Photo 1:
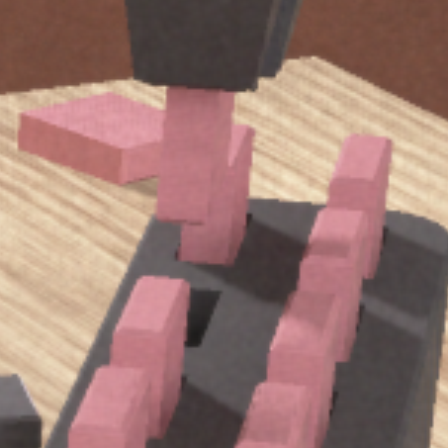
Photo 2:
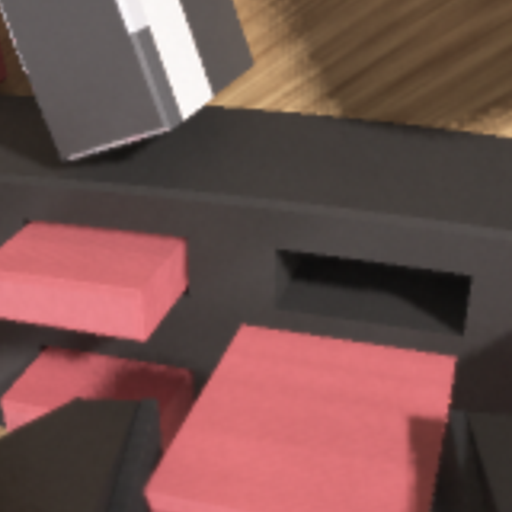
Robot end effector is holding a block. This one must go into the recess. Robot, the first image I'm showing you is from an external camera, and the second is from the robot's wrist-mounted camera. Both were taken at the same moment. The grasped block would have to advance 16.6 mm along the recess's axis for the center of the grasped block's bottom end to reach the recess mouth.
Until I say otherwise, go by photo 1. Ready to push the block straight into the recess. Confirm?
Yes. It's lined up and straight, so guide it straight in.
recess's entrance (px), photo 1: (180, 315)
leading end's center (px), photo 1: (191, 200)
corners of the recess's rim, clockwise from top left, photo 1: (161, 285), (222, 291), (199, 347), (136, 341)
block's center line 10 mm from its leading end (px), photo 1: (197, 130)
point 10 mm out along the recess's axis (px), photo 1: (186, 247)
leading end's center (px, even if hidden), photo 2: (347, 364)
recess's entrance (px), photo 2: (370, 292)
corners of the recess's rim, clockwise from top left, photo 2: (275, 248), (472, 275), (463, 337), (274, 309)
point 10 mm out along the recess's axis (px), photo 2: (355, 333)
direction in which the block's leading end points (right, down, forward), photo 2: [0.25, -0.51, 0.82]
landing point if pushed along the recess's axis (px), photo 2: (372, 292)
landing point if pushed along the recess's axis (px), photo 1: (180, 315)
